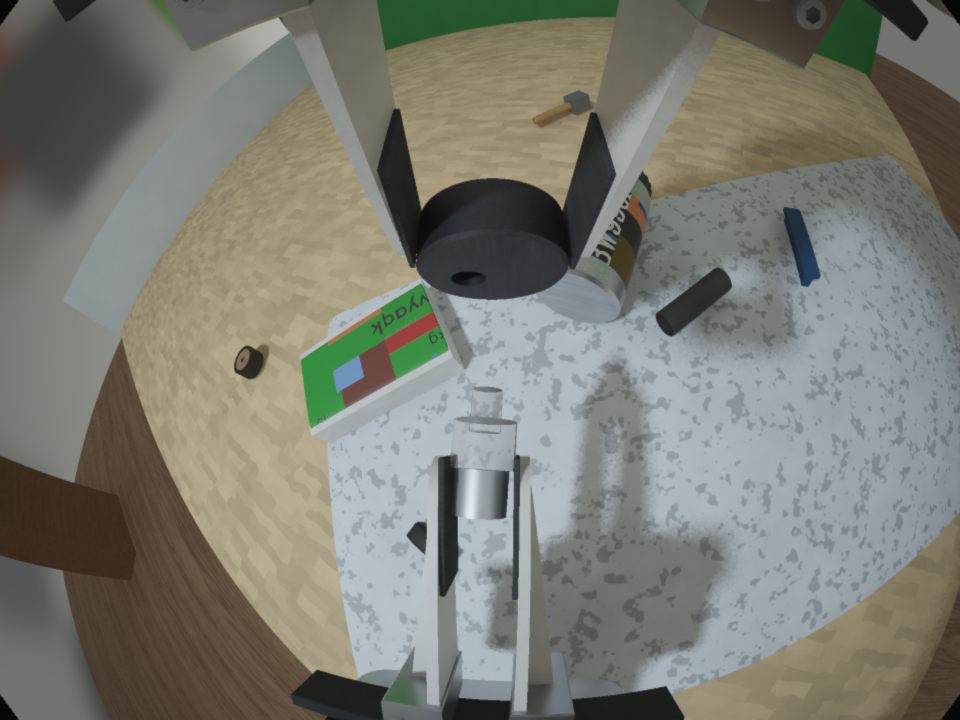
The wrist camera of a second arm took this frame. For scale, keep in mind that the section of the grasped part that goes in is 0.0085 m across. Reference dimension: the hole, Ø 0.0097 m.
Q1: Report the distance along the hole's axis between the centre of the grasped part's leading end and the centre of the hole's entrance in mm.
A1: 30.0 mm
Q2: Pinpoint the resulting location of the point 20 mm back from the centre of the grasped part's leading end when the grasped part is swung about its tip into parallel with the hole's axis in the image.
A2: (487, 462)
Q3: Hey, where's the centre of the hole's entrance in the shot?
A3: (468, 279)
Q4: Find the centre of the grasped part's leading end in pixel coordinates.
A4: (487, 389)
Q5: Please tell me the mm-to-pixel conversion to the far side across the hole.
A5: 1.5
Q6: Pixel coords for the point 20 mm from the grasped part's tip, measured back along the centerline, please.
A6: (482, 462)
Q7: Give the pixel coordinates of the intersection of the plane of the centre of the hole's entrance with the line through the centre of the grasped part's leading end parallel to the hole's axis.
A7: (487, 288)
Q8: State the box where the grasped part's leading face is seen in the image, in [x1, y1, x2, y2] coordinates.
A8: [473, 386, 502, 392]
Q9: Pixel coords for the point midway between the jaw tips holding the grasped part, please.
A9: (482, 456)
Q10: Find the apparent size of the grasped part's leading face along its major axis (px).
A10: 29
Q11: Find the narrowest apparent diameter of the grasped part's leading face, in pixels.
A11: 6
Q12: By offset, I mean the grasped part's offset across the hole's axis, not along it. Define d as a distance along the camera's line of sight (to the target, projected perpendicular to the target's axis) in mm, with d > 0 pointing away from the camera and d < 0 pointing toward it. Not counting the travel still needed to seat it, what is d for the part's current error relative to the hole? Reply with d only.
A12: 6.1
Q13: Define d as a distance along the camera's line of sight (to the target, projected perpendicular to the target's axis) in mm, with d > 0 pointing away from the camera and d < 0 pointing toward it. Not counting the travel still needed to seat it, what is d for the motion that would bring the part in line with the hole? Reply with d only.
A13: -6.1
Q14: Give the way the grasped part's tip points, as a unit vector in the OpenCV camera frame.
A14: [0.07, -0.96, 0.28]
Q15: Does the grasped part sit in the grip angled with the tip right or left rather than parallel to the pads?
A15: right
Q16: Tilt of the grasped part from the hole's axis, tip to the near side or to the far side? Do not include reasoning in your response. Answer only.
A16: far side
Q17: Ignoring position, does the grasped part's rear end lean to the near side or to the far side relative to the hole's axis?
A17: near side
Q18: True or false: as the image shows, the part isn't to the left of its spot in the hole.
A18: True
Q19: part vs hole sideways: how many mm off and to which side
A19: 5.3 mm, right
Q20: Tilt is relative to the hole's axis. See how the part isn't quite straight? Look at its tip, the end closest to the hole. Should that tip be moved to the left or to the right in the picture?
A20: Left
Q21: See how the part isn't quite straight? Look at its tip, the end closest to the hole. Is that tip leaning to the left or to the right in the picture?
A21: Right
